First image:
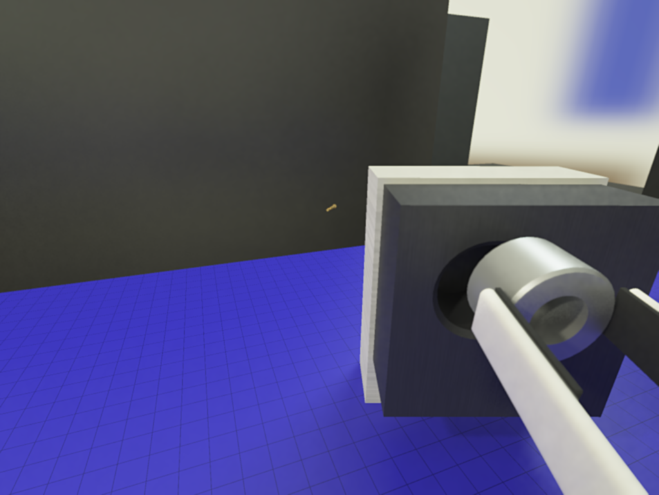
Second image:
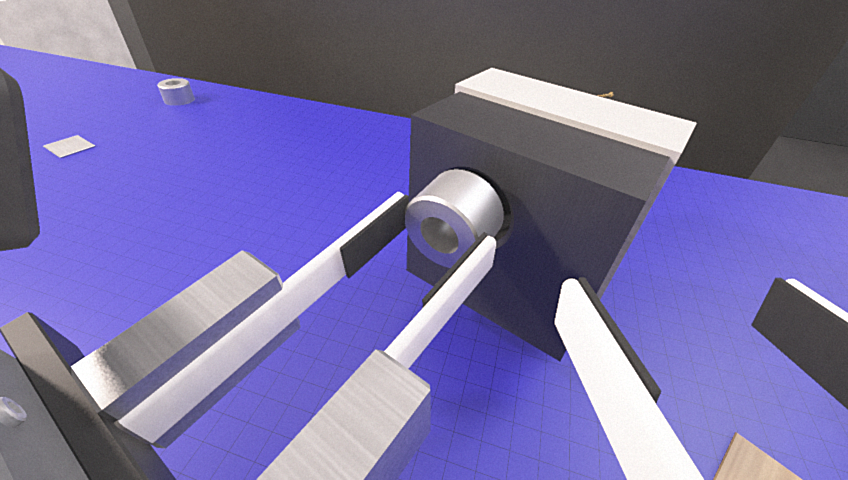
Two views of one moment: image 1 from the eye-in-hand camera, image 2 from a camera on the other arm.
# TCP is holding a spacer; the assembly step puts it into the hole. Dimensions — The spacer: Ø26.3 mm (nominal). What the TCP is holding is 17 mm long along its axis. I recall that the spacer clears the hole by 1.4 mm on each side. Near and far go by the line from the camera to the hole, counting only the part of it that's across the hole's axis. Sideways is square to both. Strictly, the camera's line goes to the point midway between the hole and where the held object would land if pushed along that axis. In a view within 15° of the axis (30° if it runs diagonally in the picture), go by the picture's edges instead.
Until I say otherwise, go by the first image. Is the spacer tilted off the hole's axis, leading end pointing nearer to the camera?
yes
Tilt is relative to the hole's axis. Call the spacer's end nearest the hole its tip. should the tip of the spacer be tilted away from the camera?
yes
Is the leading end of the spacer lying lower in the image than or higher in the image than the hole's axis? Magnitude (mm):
higher, 7.2 mm
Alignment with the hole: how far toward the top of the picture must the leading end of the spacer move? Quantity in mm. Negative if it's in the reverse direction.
-7.2
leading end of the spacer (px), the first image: (516, 283)
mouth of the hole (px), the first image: (488, 293)
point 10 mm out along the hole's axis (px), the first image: (504, 310)
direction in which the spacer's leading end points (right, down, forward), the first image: [-0.07, -0.43, 0.90]
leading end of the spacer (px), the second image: (465, 206)
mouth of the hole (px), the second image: (470, 210)
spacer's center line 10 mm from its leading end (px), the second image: (450, 223)
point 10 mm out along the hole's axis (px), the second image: (455, 223)
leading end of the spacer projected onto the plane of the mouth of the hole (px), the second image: (479, 194)
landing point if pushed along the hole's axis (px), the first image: (500, 269)
